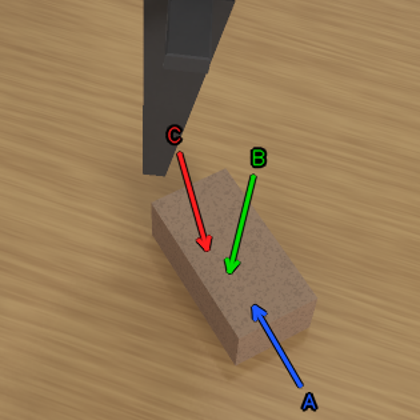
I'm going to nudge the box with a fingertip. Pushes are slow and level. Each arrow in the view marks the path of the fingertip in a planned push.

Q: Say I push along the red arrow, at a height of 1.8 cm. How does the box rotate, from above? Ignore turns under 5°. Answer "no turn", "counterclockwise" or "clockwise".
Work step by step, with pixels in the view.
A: The push goes from [179, 153] to [206, 248].
In the view, it goes mostly down.
The center of mass is at [230, 264]. Projected to the push's height, it's at [230, 259].
The push's line passes left of the center of mass.
Pushing down, left of the center of mass, turns it counterclockwise.
Answer: counterclockwise
